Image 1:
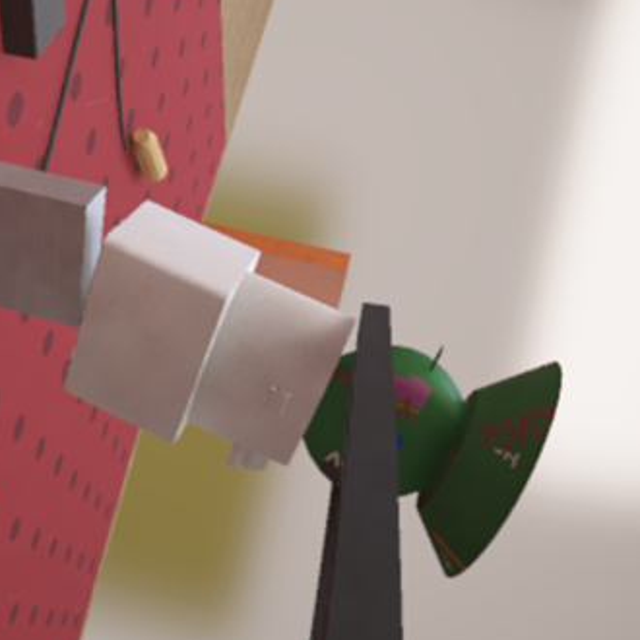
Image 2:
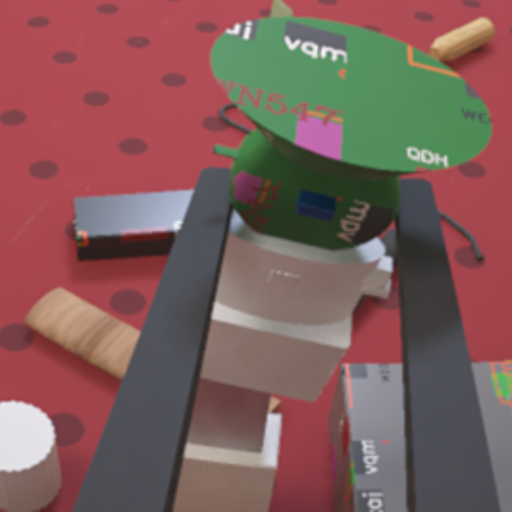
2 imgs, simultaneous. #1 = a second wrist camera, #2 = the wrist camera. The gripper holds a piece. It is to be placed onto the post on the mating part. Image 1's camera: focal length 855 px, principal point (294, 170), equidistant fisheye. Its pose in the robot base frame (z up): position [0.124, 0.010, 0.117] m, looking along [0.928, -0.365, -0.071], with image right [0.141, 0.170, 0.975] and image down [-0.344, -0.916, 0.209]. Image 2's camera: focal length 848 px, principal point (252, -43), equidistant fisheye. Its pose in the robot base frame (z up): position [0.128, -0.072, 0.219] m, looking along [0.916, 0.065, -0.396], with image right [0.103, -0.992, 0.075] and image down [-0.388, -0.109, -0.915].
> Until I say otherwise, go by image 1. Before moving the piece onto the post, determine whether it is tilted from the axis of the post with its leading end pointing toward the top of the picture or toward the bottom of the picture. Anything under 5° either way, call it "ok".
Up
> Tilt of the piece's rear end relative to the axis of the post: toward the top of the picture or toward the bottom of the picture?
Down
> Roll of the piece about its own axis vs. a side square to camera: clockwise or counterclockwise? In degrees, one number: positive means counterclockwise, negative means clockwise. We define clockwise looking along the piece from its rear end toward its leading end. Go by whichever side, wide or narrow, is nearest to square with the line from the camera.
36
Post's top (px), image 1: (91, 258)
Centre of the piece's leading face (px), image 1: (104, 296)
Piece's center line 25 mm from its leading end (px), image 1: (234, 358)
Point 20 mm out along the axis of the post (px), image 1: (201, 284)
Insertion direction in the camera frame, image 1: [-0.98, -0.21, 0.07]
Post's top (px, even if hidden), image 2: (220, 349)
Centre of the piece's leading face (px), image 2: (243, 351)
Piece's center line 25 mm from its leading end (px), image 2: (274, 283)
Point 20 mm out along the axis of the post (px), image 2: (226, 286)
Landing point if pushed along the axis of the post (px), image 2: (242, 362)
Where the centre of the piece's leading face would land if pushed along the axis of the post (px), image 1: (83, 290)
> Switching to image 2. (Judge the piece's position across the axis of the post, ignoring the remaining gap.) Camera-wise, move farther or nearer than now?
Farther
